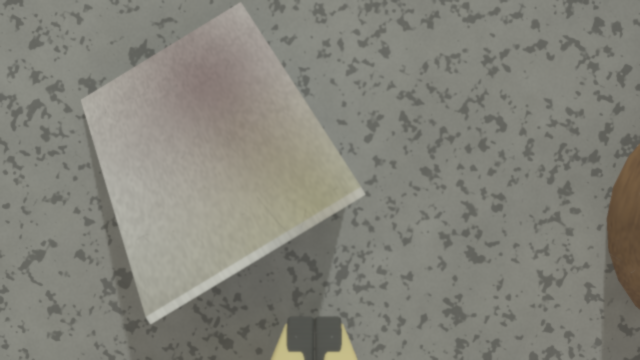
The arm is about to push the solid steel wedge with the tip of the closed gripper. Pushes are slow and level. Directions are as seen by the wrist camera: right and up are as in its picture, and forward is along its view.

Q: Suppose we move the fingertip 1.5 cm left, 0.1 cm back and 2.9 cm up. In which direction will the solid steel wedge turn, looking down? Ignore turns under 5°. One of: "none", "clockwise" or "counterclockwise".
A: none
